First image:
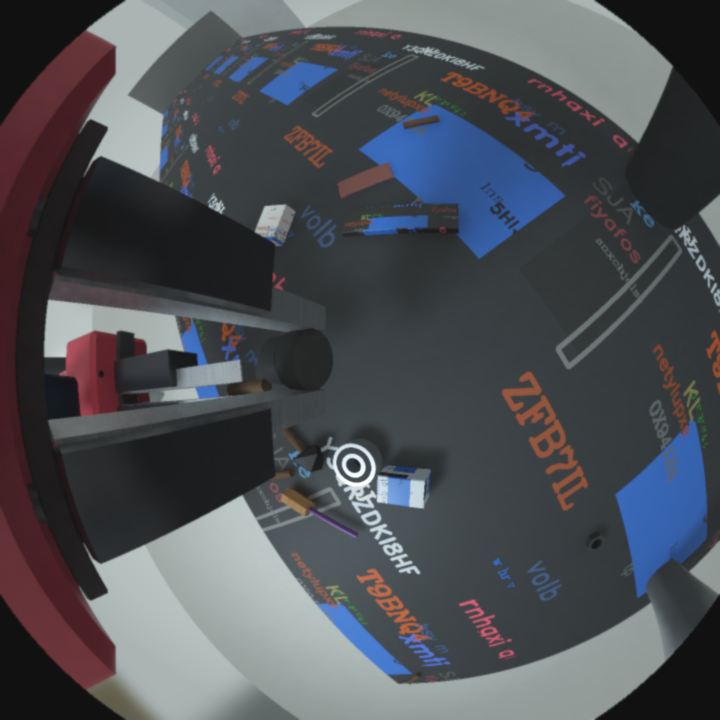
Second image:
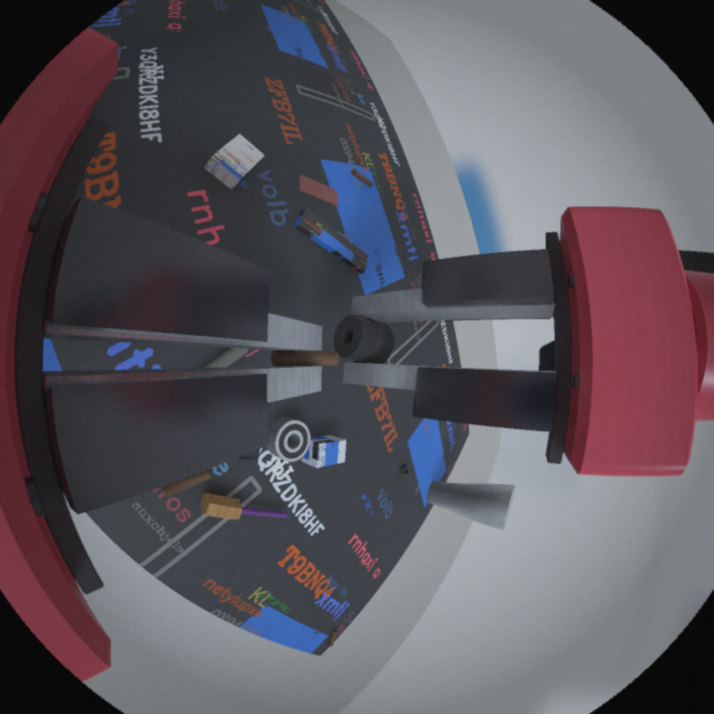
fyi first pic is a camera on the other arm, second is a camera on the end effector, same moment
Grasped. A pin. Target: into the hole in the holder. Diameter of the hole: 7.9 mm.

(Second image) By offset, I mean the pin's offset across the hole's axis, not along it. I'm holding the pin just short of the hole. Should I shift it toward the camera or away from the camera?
I should shift it away from the camera.

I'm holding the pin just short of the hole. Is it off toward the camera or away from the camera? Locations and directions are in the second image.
It's off toward the camera.

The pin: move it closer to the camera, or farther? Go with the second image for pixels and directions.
Farther

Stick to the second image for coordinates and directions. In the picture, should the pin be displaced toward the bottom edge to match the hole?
No

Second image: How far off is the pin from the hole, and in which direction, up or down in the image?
12 mm down

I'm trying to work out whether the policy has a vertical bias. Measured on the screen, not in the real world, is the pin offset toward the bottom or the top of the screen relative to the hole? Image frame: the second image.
Bottom

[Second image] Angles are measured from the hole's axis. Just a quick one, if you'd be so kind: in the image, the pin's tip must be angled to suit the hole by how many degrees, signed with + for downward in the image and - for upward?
+8°

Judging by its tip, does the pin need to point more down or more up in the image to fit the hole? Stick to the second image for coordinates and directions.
down
